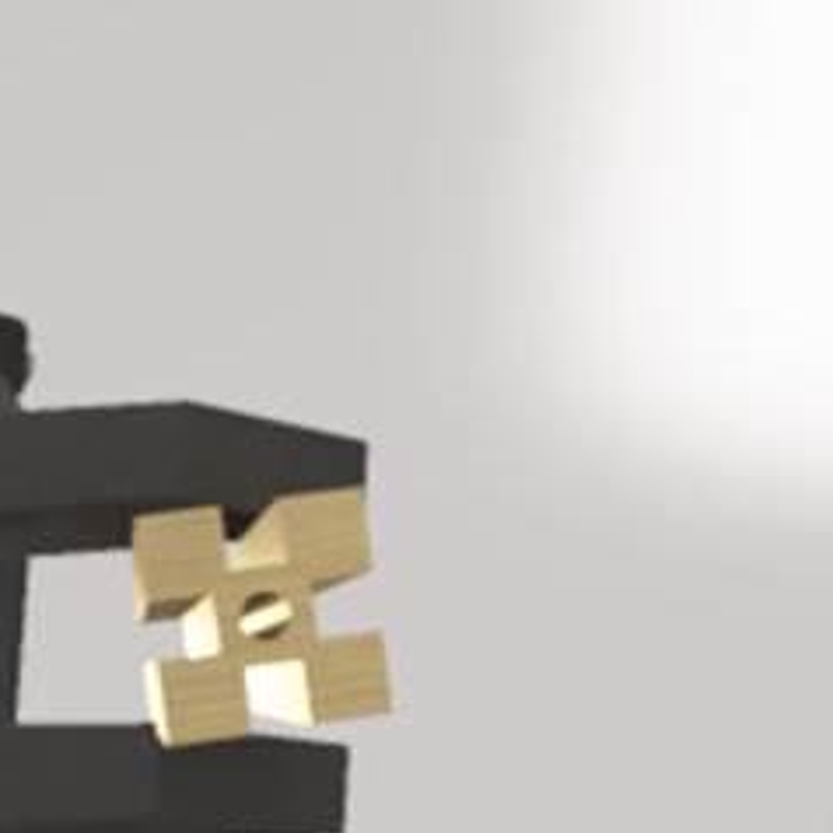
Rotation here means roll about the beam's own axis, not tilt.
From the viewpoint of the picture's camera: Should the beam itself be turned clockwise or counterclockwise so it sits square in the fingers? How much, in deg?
12° clockwise
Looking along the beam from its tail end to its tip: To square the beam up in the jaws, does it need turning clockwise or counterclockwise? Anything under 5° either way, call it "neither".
Counterclockwise
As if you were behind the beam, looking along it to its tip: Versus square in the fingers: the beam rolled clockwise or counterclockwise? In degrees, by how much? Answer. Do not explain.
12° clockwise
